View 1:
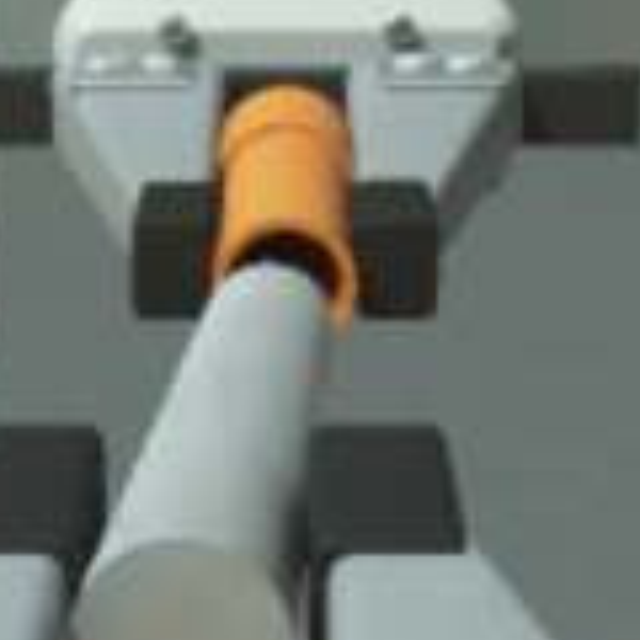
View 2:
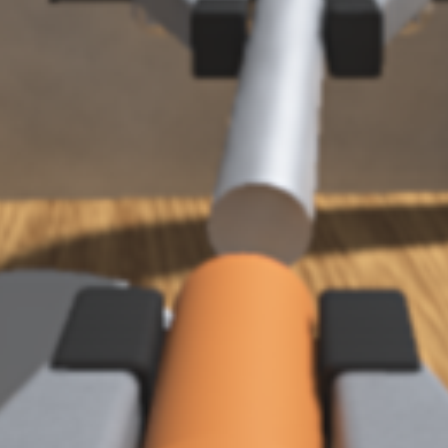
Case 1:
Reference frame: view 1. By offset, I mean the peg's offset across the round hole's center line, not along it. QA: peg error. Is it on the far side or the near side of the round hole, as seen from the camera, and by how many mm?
Near side, 2.5 mm
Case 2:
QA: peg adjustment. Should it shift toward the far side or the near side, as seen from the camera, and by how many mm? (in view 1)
Far side, 2.5 mm
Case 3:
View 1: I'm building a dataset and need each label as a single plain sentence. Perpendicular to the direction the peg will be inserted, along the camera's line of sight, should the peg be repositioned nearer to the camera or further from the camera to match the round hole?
It should be repositioned further from the camera.
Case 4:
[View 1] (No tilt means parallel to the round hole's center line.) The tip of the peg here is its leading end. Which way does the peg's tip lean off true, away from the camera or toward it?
Away
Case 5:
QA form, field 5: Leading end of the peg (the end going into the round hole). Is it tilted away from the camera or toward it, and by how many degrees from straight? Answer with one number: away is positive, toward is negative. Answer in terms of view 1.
7°
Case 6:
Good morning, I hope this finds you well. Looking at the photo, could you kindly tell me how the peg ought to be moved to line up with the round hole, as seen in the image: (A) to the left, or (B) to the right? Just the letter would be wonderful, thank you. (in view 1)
B
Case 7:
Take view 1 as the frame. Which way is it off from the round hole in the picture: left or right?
Left
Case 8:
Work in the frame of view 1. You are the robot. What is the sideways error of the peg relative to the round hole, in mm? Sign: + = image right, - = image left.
-1.5 mm
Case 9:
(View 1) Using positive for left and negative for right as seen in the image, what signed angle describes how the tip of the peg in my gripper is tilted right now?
-3°
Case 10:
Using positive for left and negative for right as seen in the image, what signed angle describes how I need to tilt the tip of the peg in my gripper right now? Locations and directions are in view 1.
3°
